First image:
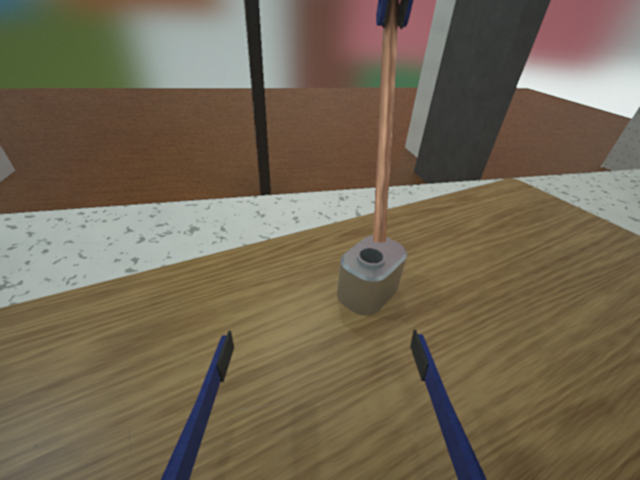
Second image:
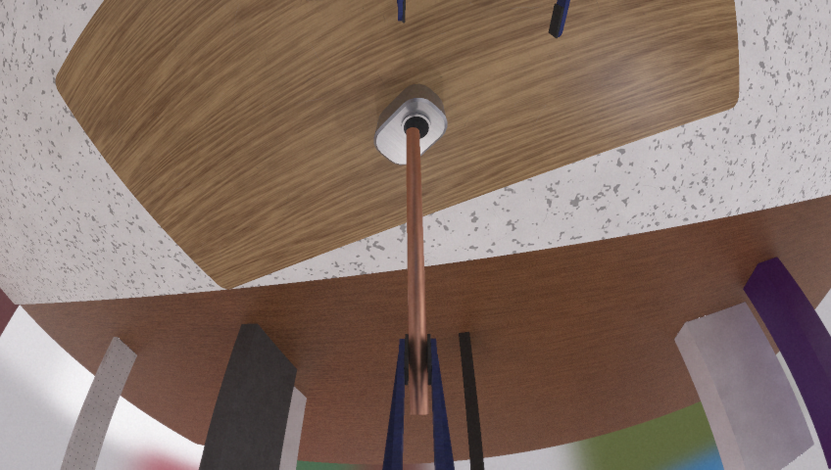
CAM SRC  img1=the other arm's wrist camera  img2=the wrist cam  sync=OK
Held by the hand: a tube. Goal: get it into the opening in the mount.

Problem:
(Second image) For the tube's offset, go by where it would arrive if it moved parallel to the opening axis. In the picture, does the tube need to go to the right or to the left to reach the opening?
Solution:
It needs to go to the right.

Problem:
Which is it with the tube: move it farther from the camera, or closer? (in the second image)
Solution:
Move it farther from the camera, 4 mm.

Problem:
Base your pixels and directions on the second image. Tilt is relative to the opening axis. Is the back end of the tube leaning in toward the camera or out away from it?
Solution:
away
